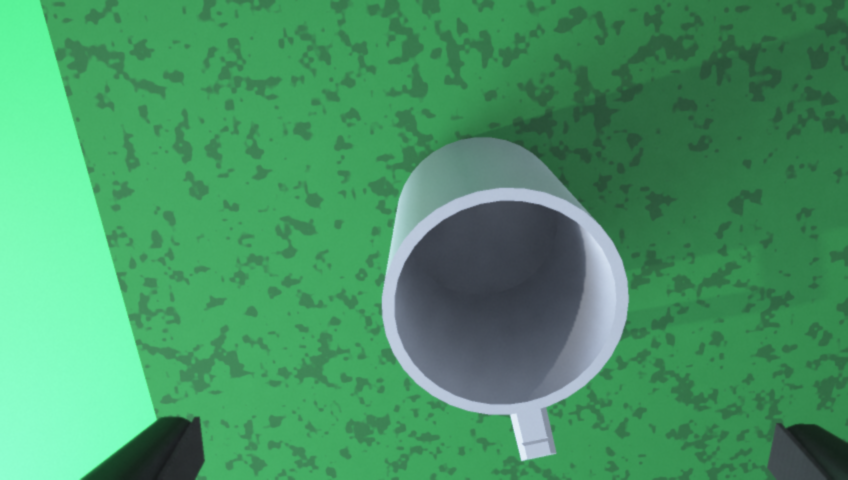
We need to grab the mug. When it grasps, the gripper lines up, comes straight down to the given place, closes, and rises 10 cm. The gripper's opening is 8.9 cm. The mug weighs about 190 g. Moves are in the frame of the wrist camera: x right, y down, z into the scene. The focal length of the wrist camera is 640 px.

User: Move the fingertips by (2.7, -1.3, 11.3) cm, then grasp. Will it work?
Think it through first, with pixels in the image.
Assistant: Open fingertips: (402, 293) and (669, 296)
Their height above the table: 6.2 cm
Way in: a finger hits the mug at (396, 342).
Answer: No.

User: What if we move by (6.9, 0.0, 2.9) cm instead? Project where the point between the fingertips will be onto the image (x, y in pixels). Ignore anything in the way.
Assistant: (813, 396)

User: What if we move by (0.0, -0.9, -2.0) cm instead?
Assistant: (504, 420)
